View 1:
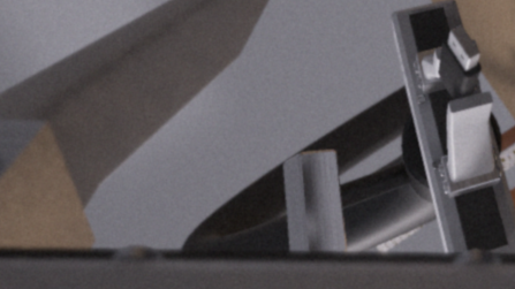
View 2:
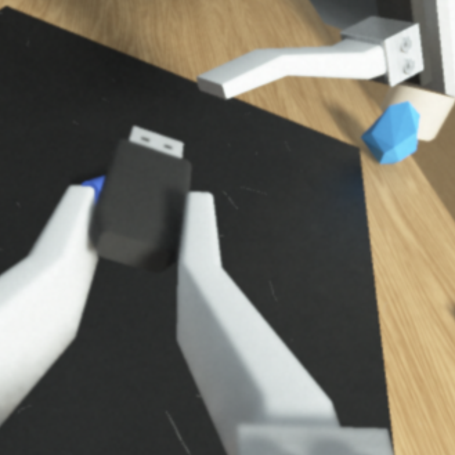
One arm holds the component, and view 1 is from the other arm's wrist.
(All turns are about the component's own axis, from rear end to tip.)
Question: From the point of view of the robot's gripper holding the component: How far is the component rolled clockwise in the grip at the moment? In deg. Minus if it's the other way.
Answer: +17
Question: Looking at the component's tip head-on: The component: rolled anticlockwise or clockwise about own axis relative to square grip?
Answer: anticlockwise
